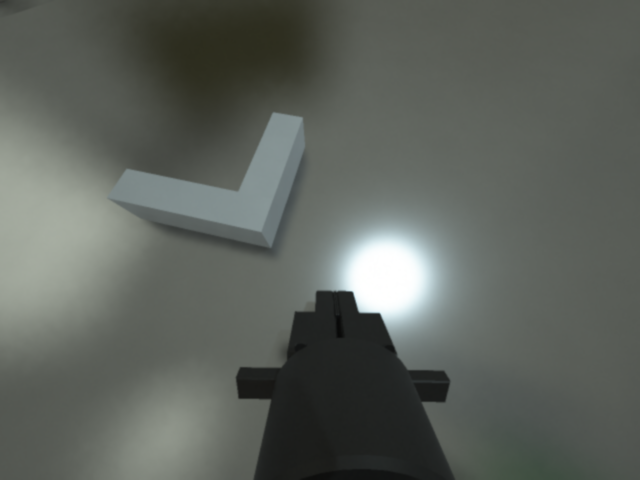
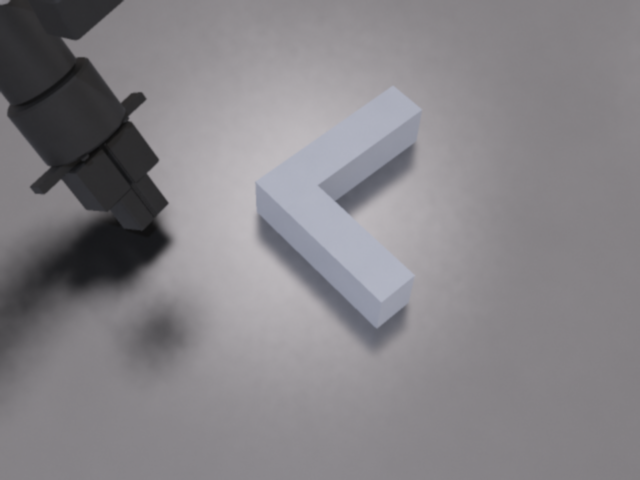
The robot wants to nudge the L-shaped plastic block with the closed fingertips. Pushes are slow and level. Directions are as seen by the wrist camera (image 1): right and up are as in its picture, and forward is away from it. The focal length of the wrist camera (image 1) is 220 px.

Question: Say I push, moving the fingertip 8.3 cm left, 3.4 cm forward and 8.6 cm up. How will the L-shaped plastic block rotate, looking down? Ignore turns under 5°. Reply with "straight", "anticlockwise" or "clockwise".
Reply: clockwise

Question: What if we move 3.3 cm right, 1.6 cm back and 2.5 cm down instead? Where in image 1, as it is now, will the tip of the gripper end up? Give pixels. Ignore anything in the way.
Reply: (390, 353)

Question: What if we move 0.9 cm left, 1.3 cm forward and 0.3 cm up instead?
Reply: (321, 296)
